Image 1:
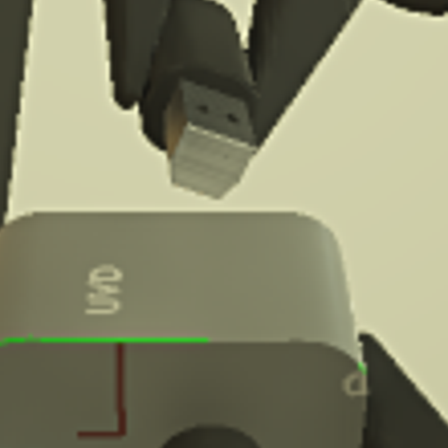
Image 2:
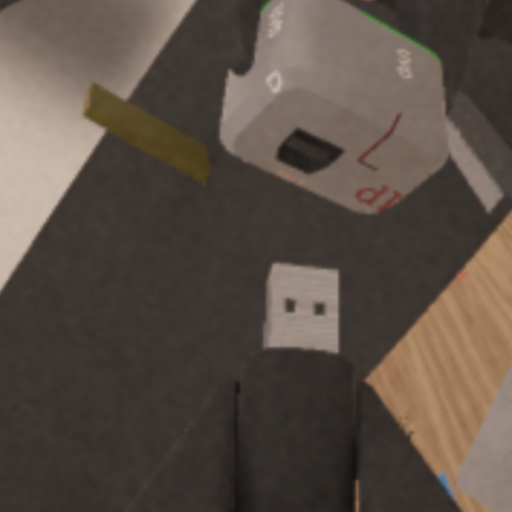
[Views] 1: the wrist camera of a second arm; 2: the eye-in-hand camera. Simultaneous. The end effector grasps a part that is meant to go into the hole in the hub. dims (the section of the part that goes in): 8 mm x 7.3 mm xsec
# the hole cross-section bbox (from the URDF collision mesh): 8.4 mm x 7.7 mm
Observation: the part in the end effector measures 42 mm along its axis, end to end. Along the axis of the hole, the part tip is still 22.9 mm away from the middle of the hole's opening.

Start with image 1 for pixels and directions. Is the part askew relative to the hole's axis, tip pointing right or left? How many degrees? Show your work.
Tip at [208, 165]
30 mm back along its center line: [188, 53]
If it were straight, that would be at [201, 40]
The difference has a component of 13.9 px left
At about 7.88 px/mm, that's 13.9 / 7.88 = 1.8 mm
Its rear end leans asin(1.8 / 30) = 3° that way, so its tip points right
Answer: 3° right
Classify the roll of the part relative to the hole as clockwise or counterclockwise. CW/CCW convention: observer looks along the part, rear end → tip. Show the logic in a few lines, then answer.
Across its tip, its midline runs from [174, 154] to [243, 177]
Matched to the hole, that would run from [171, 167] to [246, 164]
So it's rolled about 23° counterclockwise
Answer: Counterclockwise
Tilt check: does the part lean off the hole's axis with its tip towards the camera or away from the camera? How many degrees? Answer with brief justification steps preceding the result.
Tip at [208, 165]
30 mm back along its center line: [188, 53]
If it were straight, that would be at [201, 40]
The difference has a component of 12.3 px away from the camera
At about 7.01 px/mm, that's 12.3 / 7.01 = 1.8 mm
Its rear end leans asin(1.8 / 30) = 3° that way, so its tip points towards the camera
Answer: 3° towards
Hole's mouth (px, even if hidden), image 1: [203, 313]
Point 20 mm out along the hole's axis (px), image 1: [198, 195]
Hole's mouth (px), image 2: [306, 153]
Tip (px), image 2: [300, 279]
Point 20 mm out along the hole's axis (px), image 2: [300, 270]
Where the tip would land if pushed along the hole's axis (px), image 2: [307, 143]
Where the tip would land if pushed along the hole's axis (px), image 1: [216, 297]
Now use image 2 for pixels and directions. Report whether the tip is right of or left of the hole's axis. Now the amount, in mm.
0.0 mm
